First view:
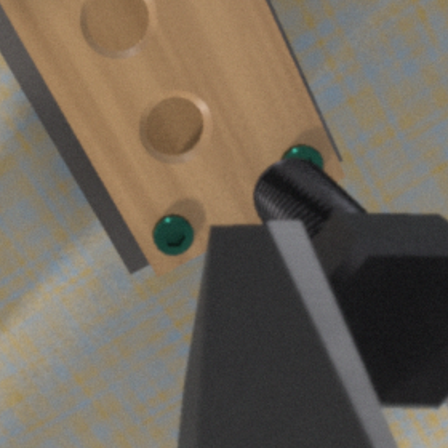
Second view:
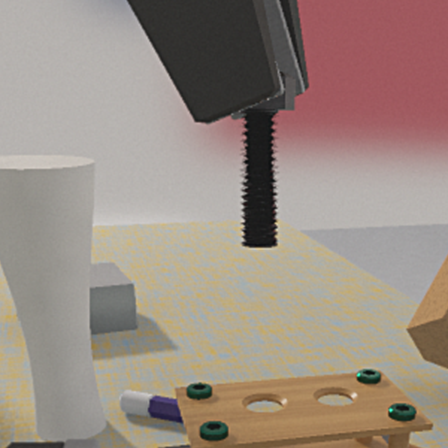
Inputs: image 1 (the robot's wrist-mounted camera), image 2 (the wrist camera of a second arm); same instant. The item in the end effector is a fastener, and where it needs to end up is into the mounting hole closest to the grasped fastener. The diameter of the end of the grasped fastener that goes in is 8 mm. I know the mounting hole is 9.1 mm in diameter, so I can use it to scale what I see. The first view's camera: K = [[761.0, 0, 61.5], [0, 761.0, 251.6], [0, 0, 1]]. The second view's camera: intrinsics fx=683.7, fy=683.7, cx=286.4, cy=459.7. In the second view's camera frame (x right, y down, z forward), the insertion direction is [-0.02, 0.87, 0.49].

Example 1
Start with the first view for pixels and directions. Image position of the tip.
(289, 193)
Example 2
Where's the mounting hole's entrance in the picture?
(175, 127)
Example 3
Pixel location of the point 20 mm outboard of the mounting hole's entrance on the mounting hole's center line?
(202, 157)
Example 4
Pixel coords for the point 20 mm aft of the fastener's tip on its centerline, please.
(350, 266)
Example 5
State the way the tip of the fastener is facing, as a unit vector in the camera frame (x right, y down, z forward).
[0.04, -0.36, 0.93]
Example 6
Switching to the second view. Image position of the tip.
(259, 245)
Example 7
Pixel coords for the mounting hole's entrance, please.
(264, 402)
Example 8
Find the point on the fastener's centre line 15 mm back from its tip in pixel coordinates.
(259, 167)
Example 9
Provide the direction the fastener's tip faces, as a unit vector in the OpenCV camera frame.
[-0.01, 0.90, 0.43]
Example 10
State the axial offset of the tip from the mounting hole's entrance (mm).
38 mm
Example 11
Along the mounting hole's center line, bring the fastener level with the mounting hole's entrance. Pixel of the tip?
(259, 411)
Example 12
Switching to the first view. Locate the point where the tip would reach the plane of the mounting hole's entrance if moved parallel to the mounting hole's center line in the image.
(210, 125)
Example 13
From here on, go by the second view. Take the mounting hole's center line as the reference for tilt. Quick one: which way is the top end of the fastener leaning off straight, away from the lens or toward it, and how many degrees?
Away from the lens, 4°
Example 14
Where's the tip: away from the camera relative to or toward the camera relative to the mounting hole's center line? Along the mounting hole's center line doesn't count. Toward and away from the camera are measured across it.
toward
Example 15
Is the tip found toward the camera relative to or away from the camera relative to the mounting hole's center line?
toward
